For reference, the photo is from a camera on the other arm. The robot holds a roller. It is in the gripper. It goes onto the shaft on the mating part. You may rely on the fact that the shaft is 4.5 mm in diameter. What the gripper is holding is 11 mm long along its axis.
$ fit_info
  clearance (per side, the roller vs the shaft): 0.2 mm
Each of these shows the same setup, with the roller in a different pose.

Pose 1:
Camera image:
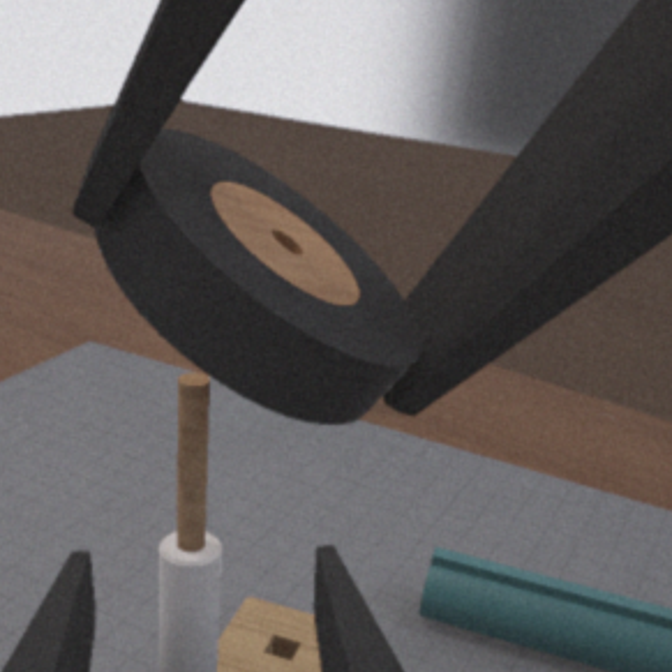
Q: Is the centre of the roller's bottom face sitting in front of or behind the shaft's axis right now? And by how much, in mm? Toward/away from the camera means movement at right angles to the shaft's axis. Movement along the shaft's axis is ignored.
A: in front, 4.6 mm
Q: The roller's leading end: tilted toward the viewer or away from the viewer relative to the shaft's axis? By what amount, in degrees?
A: away, 8°
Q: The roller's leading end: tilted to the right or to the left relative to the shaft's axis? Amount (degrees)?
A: left, 32°
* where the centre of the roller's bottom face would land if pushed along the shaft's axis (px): x=234, y=394

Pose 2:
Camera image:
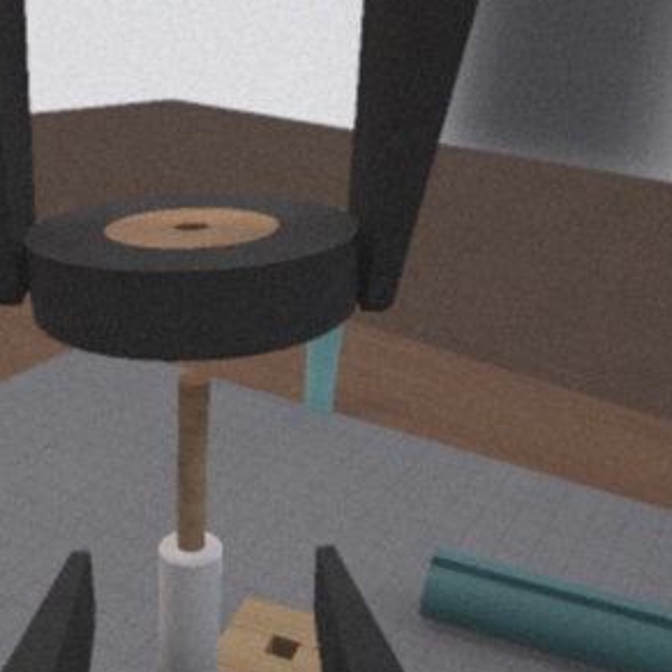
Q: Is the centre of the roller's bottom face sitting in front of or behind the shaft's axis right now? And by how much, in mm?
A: behind, 0.1 mm
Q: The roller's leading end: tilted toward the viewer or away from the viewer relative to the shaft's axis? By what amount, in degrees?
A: toward, 2°
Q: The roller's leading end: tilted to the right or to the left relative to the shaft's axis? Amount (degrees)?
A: right, 4°
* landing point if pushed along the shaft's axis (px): x=194, y=378

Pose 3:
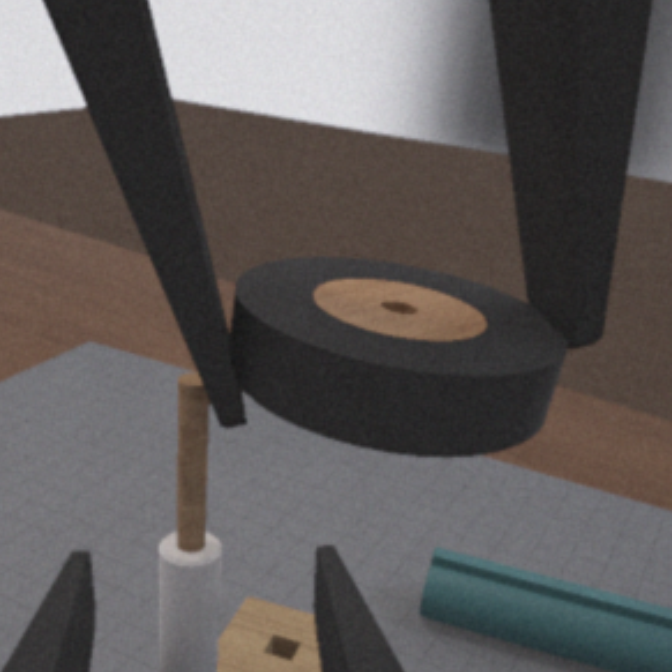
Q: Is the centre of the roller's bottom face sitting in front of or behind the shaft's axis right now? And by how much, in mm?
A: in front, 2.1 mm
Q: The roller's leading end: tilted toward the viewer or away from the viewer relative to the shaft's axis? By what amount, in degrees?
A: toward, 1°
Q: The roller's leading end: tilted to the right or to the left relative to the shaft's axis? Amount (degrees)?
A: left, 5°
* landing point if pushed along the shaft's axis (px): x=380, y=398

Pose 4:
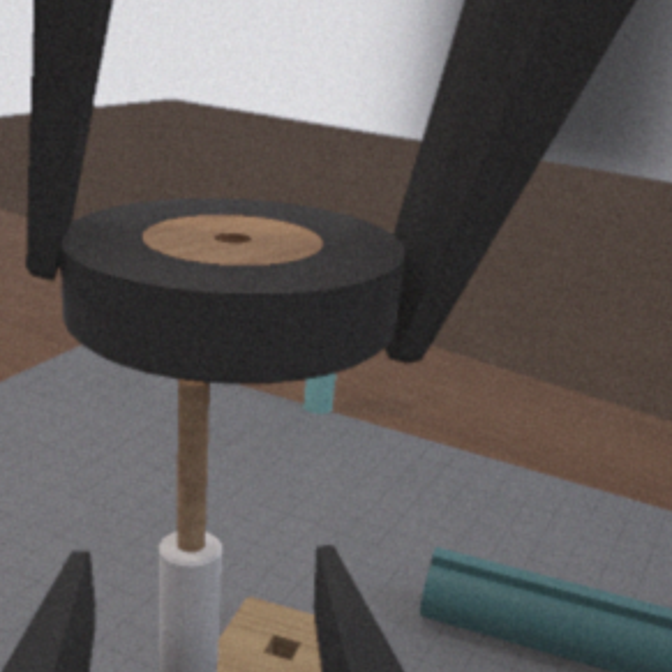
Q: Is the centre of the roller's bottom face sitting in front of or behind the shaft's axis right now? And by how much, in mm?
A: in front, 3.7 mm
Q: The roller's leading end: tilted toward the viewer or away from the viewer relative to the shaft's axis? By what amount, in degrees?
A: 0°
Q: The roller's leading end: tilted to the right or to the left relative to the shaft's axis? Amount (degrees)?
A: 0°
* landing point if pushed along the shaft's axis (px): x=226, y=391

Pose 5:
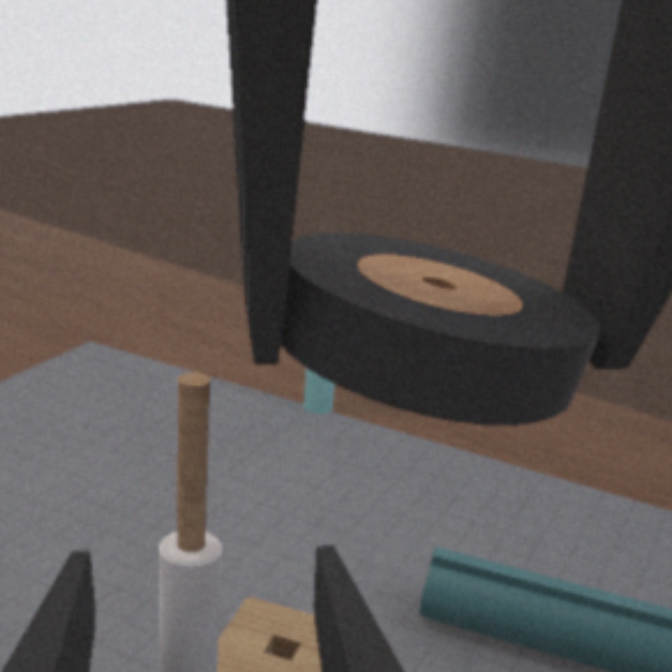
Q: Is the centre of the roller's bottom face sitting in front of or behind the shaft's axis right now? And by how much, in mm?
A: behind, 5.0 mm
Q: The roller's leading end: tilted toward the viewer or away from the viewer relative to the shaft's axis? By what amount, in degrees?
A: toward, 1°
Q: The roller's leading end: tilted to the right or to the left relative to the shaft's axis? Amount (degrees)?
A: left, 9°
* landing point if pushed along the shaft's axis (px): x=413, y=381

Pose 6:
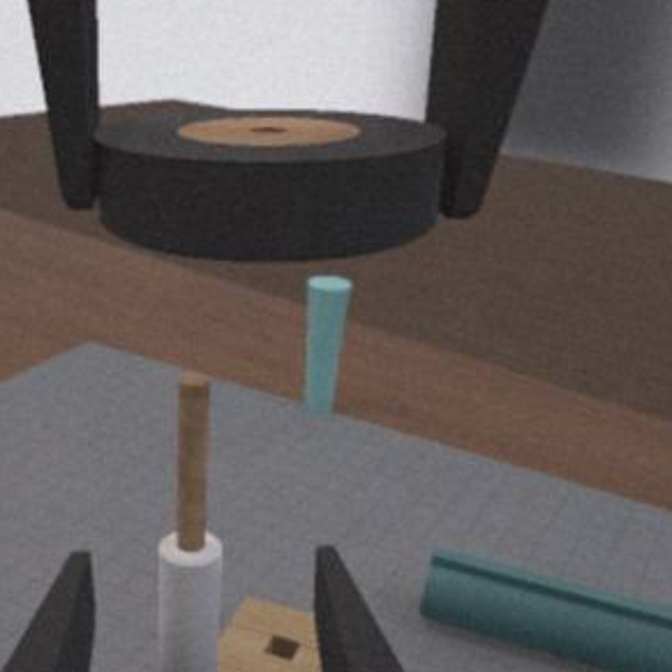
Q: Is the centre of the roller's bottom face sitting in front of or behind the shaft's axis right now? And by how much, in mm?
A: behind, 0.6 mm
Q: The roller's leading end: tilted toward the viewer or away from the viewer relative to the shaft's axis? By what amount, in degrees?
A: toward, 1°
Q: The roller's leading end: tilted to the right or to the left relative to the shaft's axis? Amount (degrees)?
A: right, 3°
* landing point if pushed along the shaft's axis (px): x=258, y=379

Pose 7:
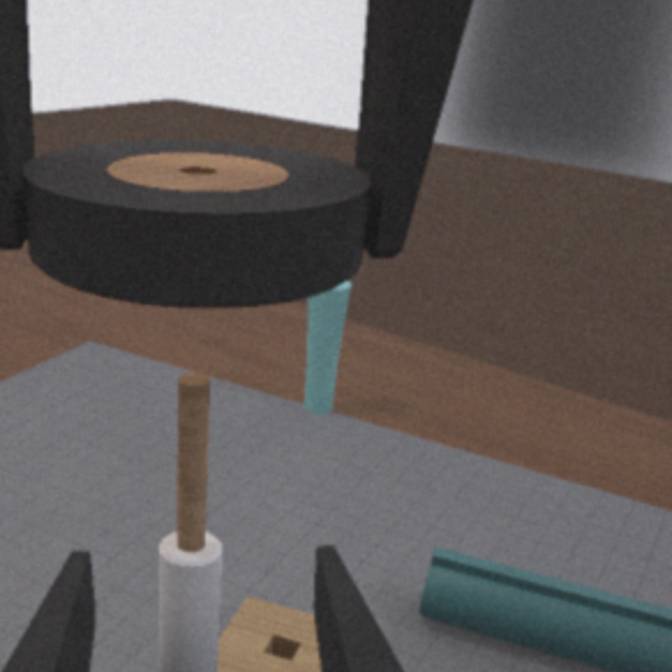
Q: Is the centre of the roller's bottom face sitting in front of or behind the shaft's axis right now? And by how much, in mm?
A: 0.0 mm
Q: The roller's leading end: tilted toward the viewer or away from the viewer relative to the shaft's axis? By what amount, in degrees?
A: 0°
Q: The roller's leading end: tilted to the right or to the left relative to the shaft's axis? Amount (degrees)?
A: 0°
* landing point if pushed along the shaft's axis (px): x=194, y=379

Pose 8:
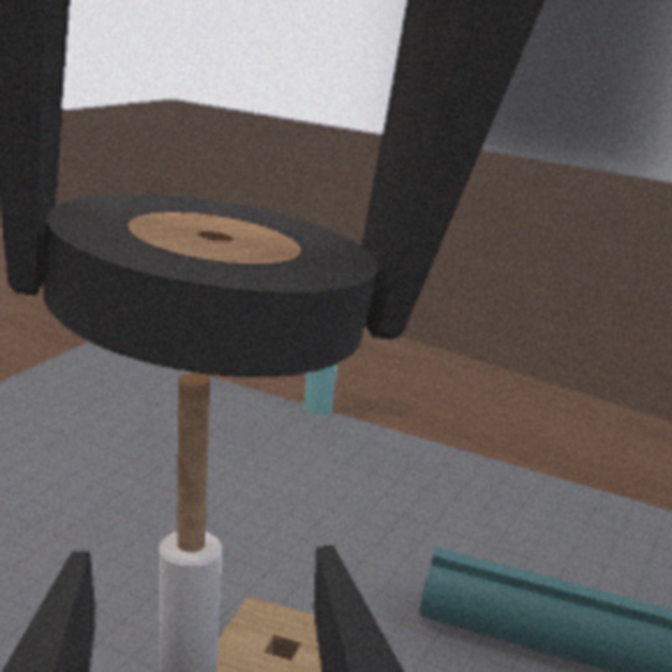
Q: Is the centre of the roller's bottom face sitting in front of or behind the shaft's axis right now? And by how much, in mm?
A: behind, 0.2 mm
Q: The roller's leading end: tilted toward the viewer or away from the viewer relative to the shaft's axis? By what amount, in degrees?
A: toward, 1°
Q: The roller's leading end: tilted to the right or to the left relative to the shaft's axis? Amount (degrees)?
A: left, 6°
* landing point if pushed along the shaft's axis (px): x=202, y=378
